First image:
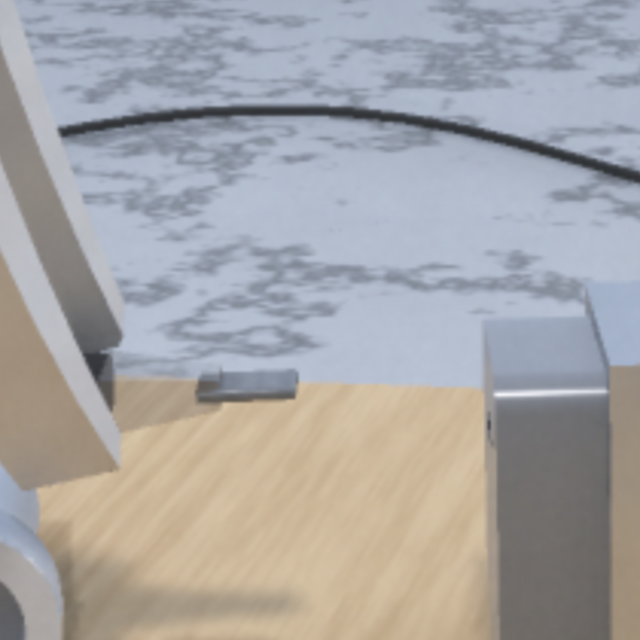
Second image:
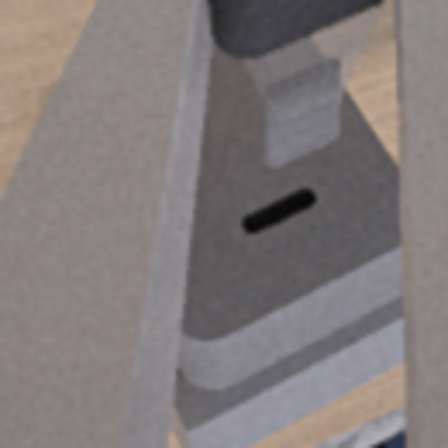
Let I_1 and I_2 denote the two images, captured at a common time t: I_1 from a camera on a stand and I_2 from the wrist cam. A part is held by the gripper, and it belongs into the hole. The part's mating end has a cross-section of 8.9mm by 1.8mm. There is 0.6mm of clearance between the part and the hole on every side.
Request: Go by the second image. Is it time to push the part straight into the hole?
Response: Not yet. Tilt the part's rear end 2° closer to the camera, pivoting on its tip. Move the part 2.8 mm left and 6.3 mm farther from the camera. Then push it straight in.
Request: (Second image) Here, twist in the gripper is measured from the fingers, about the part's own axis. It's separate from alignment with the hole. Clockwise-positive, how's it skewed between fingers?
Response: -30°
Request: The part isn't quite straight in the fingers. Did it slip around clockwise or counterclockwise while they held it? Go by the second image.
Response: It slipped around counterclockwise, 30 degrees.
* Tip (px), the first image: [296, 384]
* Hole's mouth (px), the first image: [489, 427]
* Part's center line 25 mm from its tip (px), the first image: [104, 392]
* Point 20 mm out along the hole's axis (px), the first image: [337, 432]
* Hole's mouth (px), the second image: [279, 211]
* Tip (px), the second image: [301, 148]
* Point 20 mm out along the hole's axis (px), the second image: [274, 124]
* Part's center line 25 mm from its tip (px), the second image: [302, 3]
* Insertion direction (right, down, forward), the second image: [-0.03, 0.62, 0.79]
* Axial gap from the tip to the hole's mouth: 25.1 mm
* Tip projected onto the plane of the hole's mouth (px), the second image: [304, 256]
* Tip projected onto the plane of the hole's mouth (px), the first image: [488, 378]
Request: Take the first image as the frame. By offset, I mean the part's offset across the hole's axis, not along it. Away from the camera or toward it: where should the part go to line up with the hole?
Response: Away from it
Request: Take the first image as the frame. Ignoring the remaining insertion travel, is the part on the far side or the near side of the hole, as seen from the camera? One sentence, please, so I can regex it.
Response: It is on the near side.
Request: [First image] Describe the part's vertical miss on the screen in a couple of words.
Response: Too far up
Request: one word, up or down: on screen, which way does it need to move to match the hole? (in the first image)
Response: down
